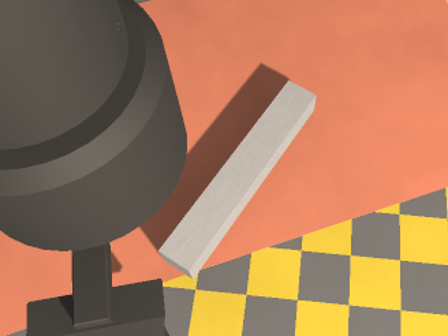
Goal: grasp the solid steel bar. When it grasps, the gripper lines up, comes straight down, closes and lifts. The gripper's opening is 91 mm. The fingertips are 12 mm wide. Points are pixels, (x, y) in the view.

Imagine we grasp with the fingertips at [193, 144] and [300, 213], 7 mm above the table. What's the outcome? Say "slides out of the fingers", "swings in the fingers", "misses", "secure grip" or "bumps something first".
secure grip
